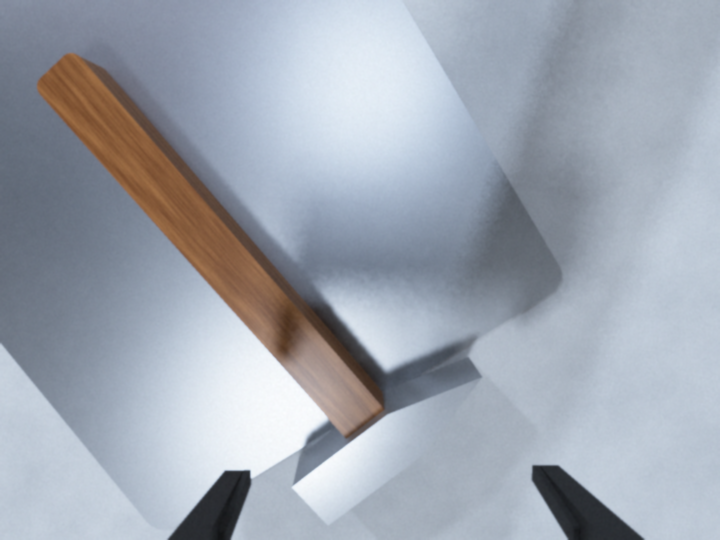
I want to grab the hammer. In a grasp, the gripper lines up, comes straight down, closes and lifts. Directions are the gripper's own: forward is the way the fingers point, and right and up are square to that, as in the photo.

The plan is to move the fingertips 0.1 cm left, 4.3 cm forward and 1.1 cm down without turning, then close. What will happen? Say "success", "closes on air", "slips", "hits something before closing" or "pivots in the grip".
closes on air

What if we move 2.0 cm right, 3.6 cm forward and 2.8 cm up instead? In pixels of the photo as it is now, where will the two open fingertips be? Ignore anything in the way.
[314, 362] and [548, 358]

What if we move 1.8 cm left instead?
[201, 477] and [481, 472]
